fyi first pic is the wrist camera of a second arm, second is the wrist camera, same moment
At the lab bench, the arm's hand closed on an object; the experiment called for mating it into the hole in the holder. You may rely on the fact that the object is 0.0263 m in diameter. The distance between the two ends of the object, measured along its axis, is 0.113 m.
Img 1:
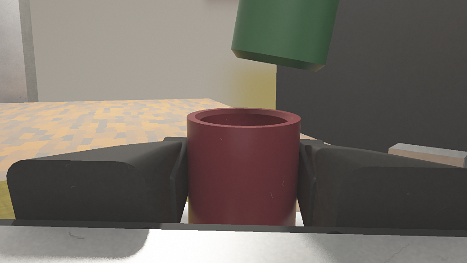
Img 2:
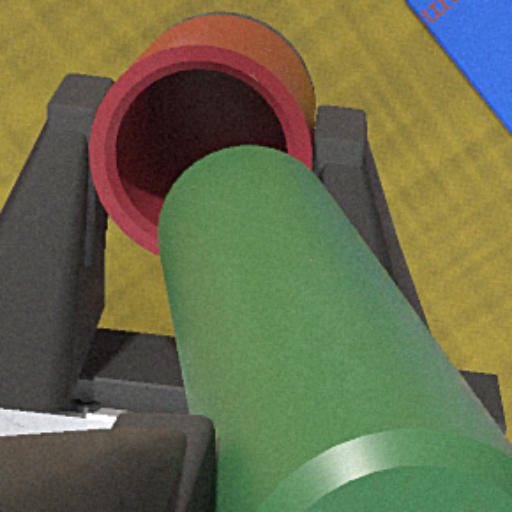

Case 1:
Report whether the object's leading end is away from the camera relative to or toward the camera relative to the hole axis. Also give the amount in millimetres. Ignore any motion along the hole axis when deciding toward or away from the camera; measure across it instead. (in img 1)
toward, 6.3 mm
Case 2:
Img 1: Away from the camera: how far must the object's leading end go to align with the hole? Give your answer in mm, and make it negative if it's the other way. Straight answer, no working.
6.3
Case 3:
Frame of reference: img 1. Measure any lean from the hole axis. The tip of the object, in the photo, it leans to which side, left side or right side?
left
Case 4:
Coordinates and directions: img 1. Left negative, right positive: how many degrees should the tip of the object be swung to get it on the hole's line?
9°
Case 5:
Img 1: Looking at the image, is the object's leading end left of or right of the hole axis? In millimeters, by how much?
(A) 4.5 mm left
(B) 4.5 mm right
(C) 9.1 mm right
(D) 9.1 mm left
C
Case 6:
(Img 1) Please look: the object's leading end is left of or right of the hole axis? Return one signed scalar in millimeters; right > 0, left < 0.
9.1
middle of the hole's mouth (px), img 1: [243, 116]
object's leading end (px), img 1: [276, 64]
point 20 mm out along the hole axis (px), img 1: [244, 49]
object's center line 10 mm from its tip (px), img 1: [283, 27]
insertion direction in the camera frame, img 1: [-0.01, 0.98, 0.22]
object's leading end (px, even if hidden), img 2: [246, 232]
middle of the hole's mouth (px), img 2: [200, 158]
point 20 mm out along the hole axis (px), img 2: [188, 186]
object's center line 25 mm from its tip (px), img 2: [267, 278]
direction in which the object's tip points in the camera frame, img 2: [-0.16, -0.34, 0.92]
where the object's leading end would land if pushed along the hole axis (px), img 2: [252, 207]
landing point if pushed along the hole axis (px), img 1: [274, 120]
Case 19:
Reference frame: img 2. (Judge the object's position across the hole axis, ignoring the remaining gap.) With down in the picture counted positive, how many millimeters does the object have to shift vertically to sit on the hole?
-7.7 mm
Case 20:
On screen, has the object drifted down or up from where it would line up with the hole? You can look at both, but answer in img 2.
Down
